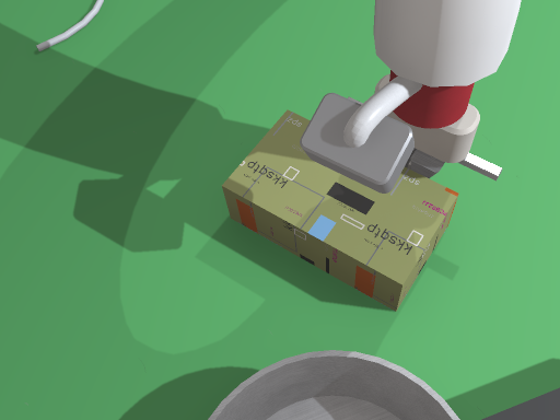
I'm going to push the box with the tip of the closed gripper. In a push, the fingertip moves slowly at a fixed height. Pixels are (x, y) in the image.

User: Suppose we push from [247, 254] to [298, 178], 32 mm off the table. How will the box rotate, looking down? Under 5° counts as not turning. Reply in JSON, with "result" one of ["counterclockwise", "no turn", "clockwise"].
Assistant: {"result": "clockwise"}
